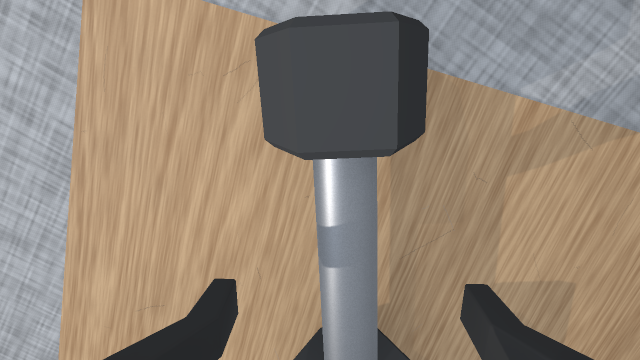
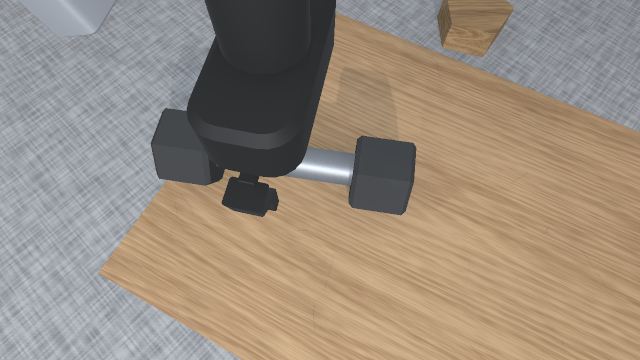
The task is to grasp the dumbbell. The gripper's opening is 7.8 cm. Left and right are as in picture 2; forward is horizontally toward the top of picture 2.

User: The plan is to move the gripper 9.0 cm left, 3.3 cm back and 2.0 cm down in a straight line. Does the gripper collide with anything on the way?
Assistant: Yes
